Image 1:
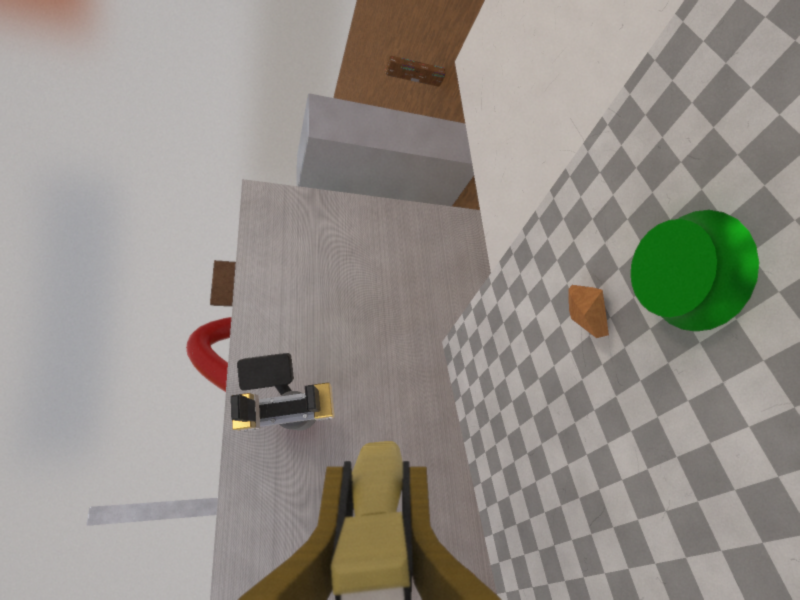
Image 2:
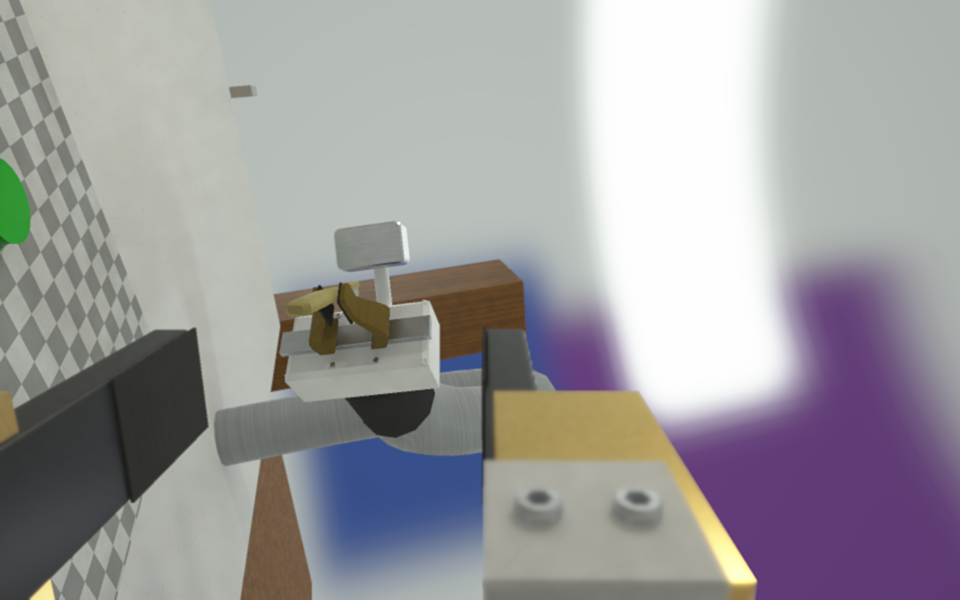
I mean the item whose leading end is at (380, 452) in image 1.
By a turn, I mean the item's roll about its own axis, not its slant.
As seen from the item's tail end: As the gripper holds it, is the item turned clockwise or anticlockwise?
Anticlockwise
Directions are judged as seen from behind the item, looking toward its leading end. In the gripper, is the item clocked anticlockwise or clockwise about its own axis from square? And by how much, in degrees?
Anticlockwise, 5°
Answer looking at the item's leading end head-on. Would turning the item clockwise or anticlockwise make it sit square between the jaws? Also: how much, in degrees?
Anticlockwise, 5°
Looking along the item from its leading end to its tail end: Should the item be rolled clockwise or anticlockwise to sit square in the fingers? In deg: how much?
Anticlockwise, 5°
